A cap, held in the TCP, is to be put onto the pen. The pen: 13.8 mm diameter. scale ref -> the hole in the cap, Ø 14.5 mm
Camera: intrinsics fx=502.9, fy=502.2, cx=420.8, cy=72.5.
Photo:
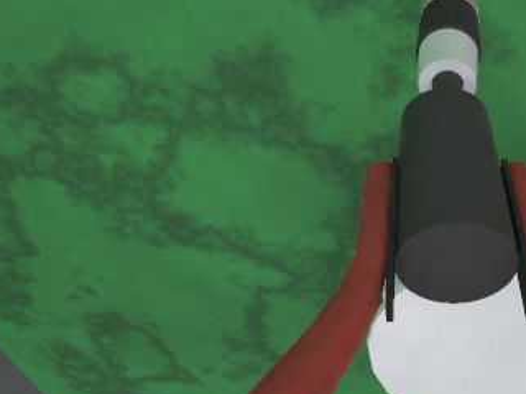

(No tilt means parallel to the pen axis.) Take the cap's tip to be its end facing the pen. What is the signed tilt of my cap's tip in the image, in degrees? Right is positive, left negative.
-4°

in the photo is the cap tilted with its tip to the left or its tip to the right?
left

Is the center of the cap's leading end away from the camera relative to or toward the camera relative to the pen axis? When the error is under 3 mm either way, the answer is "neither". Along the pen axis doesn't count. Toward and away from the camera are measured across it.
neither

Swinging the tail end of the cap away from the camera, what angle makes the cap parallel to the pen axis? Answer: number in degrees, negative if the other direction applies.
0
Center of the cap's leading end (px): (445, 123)
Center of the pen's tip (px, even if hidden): (446, 107)
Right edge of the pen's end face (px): (457, 107)
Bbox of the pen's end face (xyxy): [436, 98, 457, 115]
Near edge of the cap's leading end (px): (445, 86)
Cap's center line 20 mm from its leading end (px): (451, 201)
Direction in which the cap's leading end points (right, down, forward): [-0.01, -0.52, 0.85]
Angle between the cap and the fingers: 0°
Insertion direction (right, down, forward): [0.06, -0.53, 0.85]
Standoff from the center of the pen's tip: 5.3 mm
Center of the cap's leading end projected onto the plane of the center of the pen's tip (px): (445, 107)
